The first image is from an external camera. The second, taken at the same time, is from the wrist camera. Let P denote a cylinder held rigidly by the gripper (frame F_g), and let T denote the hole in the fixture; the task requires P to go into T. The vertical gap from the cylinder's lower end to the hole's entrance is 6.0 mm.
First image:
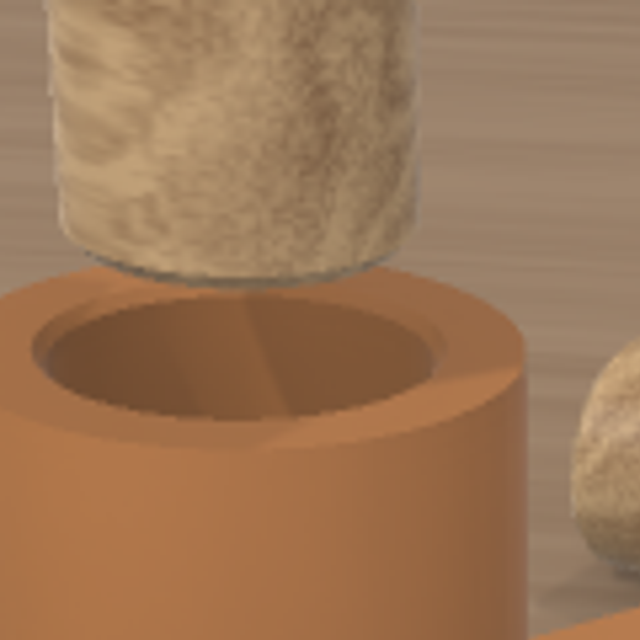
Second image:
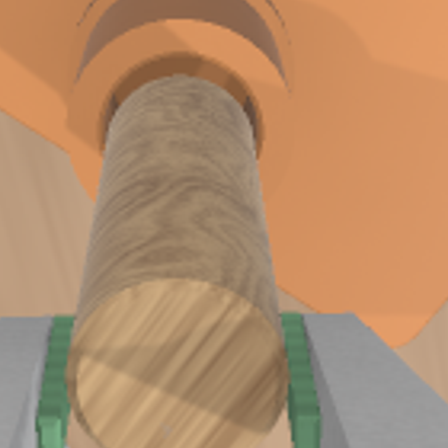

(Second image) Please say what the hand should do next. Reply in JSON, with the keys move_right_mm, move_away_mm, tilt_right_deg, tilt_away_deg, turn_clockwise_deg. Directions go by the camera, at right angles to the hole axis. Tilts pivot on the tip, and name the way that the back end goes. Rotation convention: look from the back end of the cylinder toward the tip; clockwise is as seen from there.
{"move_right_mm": 0.0, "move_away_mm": 0.3, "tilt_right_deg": 0, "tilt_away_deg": 0, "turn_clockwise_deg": 0}

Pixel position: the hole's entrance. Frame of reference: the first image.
x=240, y=346

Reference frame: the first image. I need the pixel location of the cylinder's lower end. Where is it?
x=242, y=237

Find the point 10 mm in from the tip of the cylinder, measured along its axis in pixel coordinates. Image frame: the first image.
x=234, y=46

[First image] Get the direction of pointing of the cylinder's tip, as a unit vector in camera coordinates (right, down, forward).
[-0.05, 0.85, 0.52]

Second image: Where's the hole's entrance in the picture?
x=180, y=133

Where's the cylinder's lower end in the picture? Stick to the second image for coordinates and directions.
x=180, y=145

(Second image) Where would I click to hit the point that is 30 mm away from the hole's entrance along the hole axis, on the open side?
x=179, y=215

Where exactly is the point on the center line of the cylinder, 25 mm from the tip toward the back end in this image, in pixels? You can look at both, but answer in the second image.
x=179, y=216

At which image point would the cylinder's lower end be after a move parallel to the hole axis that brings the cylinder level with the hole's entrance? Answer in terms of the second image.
x=180, y=131

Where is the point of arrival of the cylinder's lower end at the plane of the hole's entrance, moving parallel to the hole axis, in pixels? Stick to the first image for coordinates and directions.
x=246, y=347
